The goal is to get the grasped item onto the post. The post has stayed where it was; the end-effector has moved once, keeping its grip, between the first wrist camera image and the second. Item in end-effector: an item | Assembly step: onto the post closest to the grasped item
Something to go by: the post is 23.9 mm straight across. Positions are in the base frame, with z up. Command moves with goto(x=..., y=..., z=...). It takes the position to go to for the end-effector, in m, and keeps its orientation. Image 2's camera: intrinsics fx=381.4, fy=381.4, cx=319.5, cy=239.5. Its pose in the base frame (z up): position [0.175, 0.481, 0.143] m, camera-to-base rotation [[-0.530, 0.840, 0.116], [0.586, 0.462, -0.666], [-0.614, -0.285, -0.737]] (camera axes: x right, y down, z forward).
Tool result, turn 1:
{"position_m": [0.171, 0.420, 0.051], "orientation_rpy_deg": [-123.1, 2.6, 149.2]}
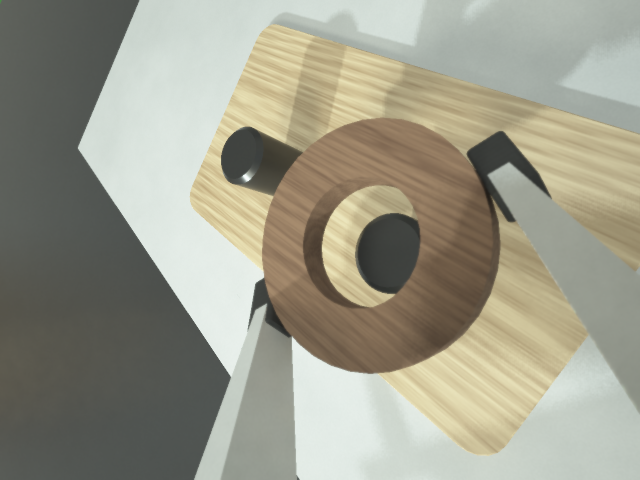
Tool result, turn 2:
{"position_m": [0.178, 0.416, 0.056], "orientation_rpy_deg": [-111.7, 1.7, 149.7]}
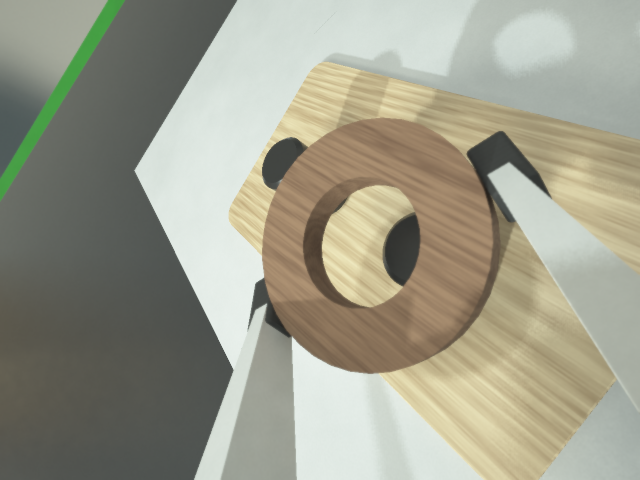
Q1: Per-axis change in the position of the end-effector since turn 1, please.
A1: [0.007, -0.004, 0.005]
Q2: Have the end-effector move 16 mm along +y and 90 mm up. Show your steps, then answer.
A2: Now at [0.178, 0.416, 0.056]
Move by [0.000, 0.016, 0.090]
x: 0.178 + 0.000 = 0.178
y: 0.416 + 0.016 = 0.432
z: 0.056 + 0.090 = 0.146
Final answer: goto(x=0.178, y=0.432, z=0.146)
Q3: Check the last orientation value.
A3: [-111.7, 1.7, 149.7]
